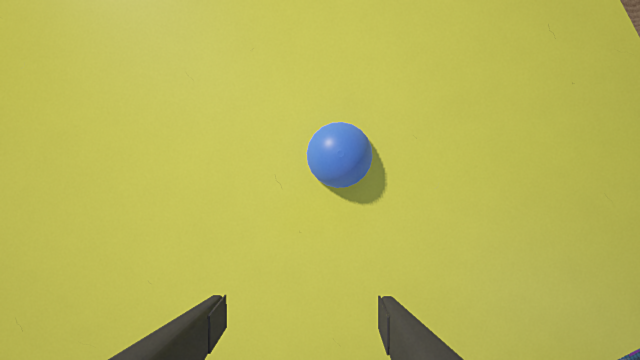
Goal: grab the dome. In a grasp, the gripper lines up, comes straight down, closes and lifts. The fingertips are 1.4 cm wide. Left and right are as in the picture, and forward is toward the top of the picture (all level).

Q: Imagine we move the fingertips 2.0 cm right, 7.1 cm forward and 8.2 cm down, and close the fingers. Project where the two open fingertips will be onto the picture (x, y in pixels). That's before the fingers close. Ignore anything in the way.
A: (292, 151) and (390, 150)

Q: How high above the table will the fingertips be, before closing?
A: 1.6 cm

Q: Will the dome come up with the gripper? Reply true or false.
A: false

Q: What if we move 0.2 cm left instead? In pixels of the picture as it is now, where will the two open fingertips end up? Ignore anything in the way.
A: (222, 311) and (373, 311)

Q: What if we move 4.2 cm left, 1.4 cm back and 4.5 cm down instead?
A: (174, 301) and (288, 302)

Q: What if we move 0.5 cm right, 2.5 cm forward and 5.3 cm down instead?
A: (261, 229) and (372, 229)

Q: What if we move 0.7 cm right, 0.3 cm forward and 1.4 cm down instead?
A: (250, 292) and (388, 293)
